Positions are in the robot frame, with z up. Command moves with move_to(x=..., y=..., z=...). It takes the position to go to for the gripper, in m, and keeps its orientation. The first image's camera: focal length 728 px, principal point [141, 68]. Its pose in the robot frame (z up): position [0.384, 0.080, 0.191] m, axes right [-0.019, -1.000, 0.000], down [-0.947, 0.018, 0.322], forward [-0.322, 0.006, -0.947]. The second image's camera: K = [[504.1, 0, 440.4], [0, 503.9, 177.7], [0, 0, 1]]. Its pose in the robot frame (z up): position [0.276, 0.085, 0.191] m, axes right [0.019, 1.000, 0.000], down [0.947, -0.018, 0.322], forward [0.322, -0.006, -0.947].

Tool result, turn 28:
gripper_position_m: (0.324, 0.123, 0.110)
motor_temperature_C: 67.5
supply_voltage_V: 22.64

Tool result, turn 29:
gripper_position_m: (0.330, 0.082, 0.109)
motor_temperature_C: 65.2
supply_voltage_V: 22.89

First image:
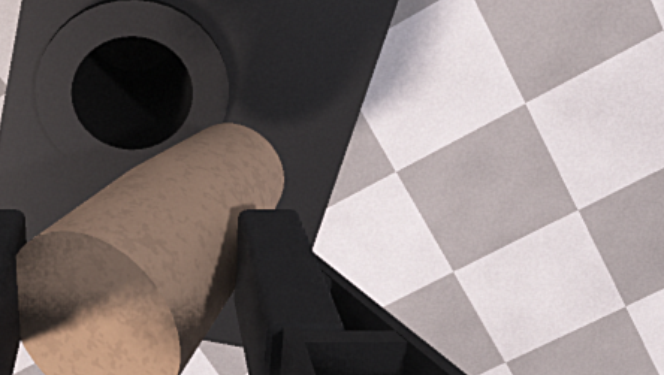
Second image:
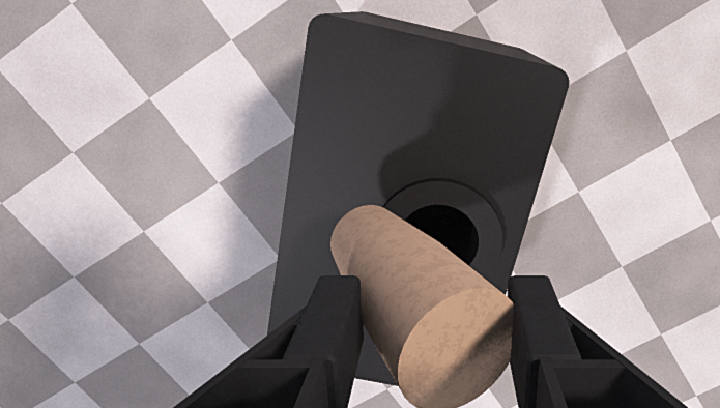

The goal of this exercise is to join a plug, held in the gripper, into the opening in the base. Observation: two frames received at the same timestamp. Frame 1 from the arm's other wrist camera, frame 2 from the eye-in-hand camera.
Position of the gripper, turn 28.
(0.324, 0.123, 0.110)

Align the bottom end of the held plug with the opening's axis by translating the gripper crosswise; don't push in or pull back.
move_to(x=0.339, y=0.099, z=0.109)

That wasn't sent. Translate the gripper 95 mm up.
move_to(x=0.330, y=0.082, z=0.204)
